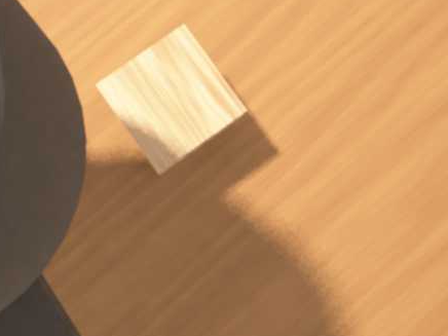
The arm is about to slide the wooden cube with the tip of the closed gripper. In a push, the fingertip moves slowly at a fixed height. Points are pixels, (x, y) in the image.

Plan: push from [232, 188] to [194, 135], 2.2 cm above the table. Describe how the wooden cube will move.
It slides along with almost no turn.
